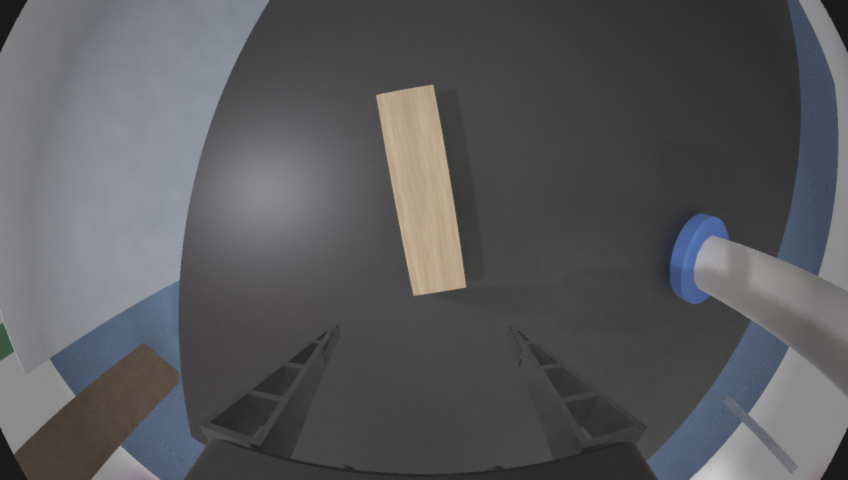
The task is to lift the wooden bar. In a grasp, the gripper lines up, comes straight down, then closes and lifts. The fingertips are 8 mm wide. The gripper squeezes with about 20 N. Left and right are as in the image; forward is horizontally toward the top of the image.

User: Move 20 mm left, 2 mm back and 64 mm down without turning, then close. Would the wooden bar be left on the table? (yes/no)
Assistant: yes
